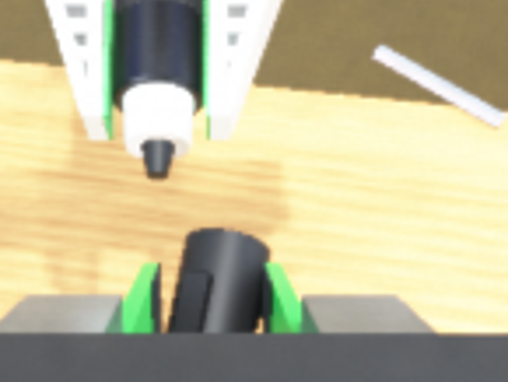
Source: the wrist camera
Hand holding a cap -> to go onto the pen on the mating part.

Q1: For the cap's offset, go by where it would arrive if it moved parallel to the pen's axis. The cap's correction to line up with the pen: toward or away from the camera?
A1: Toward

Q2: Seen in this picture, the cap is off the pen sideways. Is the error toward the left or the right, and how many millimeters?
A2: Toward the right, 15.2 mm

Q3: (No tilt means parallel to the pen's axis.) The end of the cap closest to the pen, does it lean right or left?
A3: It leans right.
